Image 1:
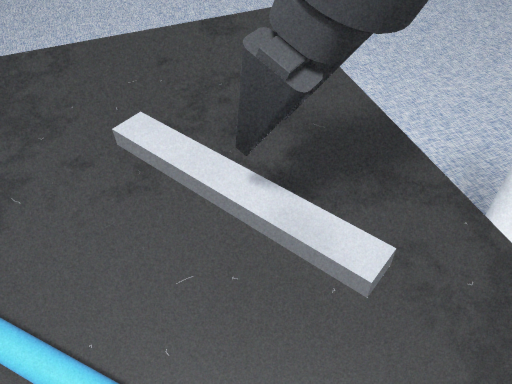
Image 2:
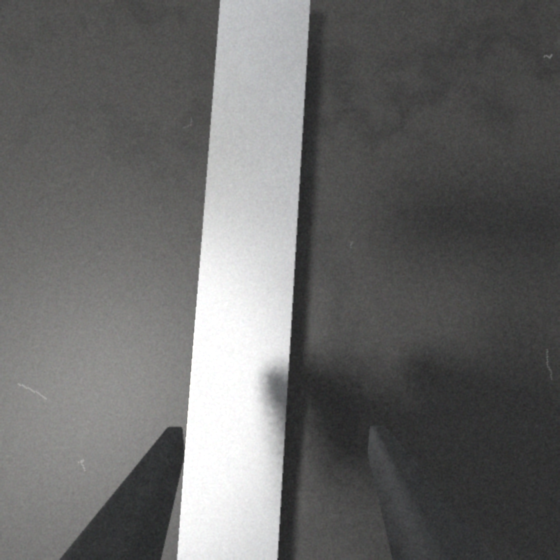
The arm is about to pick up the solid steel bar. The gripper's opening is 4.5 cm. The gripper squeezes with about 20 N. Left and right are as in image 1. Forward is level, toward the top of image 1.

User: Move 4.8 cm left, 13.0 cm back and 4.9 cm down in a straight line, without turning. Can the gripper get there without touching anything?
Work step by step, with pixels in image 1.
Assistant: Path of the gripper's tip: (261, 132) to (183, 338)
Height above the table: 6.7 cm to 1.8 cm
Nothing is in the way.
Answer: Yes.
